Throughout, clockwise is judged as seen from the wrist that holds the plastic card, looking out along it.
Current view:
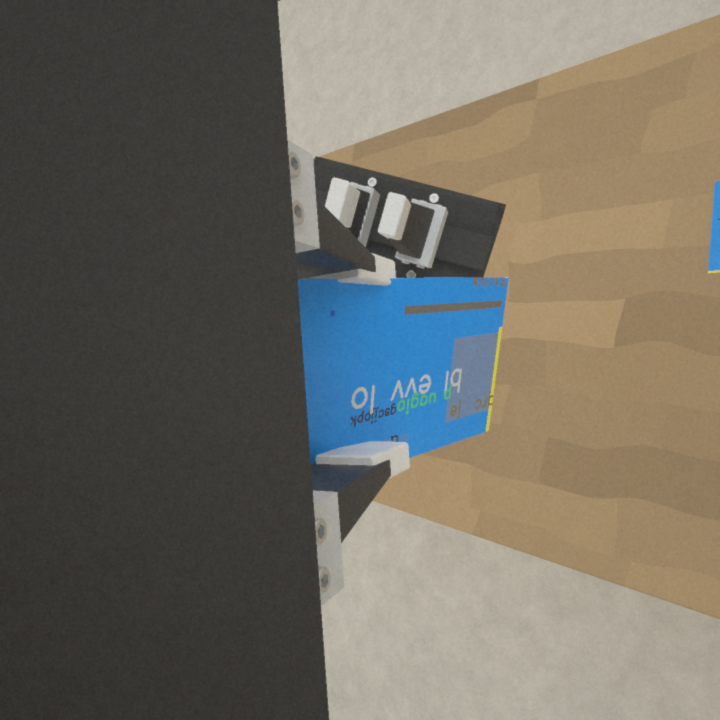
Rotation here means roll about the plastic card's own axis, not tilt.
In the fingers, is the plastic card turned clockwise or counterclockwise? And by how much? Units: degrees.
16° clockwise
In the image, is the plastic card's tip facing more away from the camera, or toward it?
Away
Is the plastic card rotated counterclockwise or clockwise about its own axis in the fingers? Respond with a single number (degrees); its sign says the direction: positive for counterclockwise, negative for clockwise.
-16
